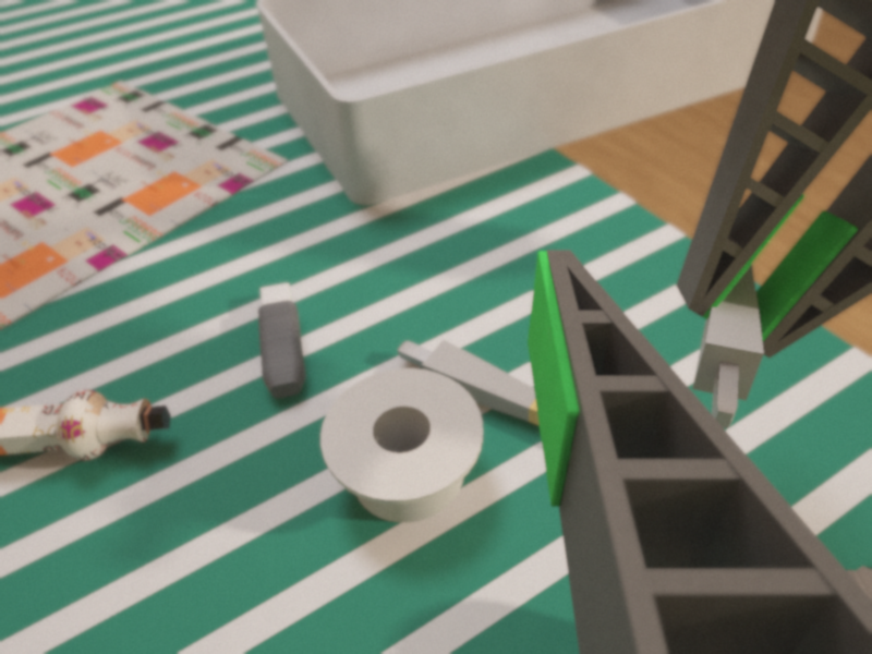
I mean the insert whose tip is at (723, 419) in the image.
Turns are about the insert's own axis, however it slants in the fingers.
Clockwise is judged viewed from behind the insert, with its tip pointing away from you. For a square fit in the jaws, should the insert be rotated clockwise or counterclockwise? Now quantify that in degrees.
counterclockwise, 26.0 degrees
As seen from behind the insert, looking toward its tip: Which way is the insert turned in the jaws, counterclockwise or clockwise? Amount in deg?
clockwise, 26.0 degrees
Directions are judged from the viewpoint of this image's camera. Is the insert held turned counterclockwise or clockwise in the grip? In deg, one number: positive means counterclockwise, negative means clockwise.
26.0
